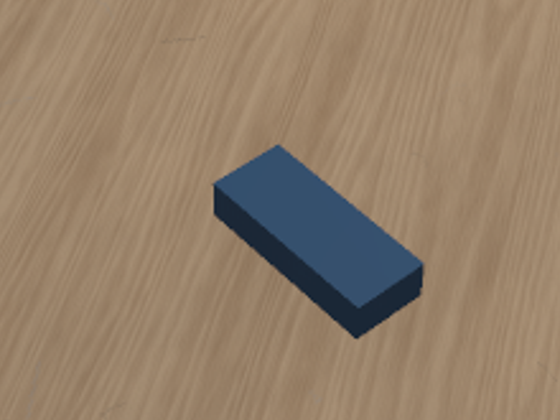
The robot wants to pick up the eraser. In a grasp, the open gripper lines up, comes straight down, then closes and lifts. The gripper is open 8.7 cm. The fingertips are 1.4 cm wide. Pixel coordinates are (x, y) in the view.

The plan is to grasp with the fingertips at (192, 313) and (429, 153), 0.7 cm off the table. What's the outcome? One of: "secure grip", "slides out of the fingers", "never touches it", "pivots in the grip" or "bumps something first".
secure grip
